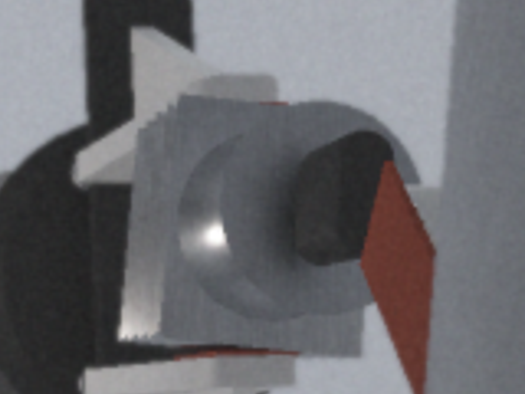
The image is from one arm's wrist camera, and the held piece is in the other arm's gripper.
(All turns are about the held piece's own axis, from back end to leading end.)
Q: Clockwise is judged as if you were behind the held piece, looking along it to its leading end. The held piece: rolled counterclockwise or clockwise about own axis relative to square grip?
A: counterclockwise

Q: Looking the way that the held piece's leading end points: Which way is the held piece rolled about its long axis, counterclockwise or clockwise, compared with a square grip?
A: counterclockwise

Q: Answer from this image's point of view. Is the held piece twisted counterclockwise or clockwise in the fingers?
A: clockwise
